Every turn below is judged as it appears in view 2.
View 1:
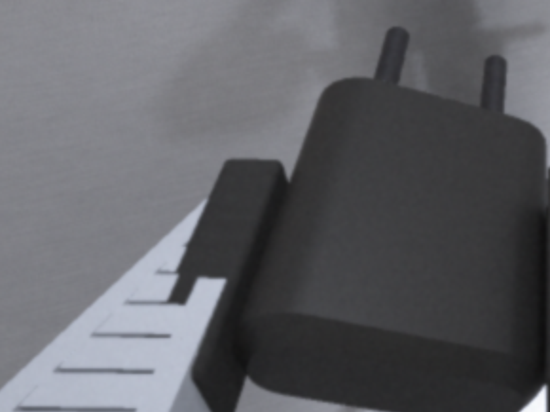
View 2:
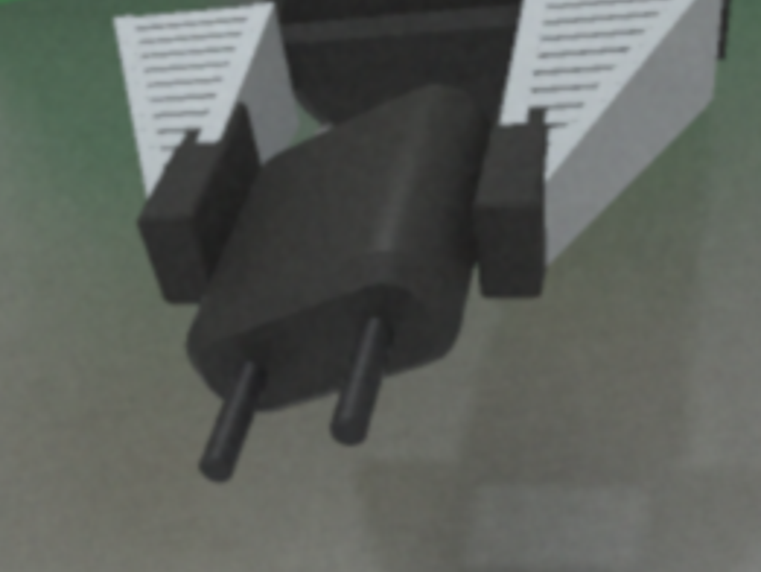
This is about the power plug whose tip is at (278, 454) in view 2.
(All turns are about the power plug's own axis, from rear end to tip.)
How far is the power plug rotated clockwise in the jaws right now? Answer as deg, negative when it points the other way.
-20

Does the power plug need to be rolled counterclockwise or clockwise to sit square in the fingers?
clockwise
